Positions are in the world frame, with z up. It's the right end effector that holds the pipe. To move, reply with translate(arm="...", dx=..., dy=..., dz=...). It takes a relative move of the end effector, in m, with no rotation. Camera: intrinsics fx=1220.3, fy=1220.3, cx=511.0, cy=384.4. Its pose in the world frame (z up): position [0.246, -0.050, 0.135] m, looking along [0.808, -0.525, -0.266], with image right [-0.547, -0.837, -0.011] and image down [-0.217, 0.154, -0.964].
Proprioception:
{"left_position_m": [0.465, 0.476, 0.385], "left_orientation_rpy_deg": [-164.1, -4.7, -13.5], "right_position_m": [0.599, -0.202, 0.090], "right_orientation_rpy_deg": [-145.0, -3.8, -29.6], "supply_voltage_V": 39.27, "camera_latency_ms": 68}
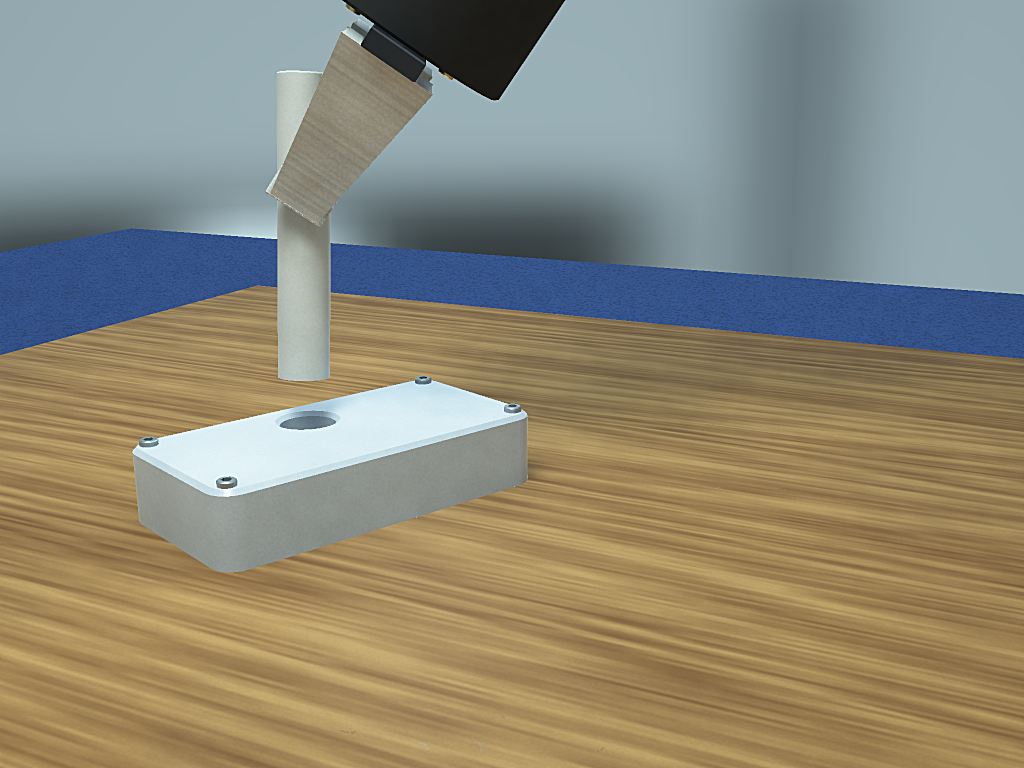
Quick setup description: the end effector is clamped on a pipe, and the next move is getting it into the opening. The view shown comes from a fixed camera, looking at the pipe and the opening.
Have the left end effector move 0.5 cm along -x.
translate(arm="left", dx=-0.005, dy=0.000, dz=0.000)
